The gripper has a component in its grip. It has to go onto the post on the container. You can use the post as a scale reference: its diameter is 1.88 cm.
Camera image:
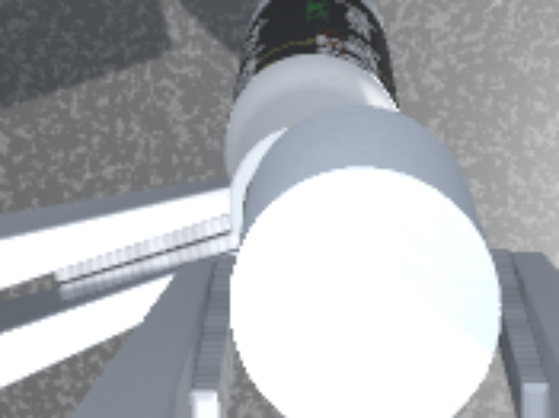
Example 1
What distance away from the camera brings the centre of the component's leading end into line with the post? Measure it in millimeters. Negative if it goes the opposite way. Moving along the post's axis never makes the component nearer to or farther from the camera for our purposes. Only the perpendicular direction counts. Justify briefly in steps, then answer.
Leading end at (358,219), post at (313,211)
Gap along the axis ≈ 4.2 mm
Pushed straight on, it lands at (358,206)
Its miss has a component of 4.4 px nearer to the camera
Scale that way ≈ 9.19 px/mm
Offset = 4.4 / 9.19 = 0.5 mm
So: 0.5
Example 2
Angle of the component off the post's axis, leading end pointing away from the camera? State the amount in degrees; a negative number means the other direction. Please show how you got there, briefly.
Leading end at (358,219)
20 mm back along its center line: (363,280)
If it were straight, that would be at (363,290)
The difference has a component of 9.9 px nearer to the camera
At about 10.71 px/mm, that's 9.9 / 10.71 = 0.9 mm
Its back end leans asin(0.9 / 20) = 3° that way, so its leading end points further from the camera
So: 3
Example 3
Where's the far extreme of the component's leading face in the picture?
(361,336)
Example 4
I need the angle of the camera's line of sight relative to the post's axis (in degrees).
18 degrees
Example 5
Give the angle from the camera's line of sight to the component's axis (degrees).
16 degrees
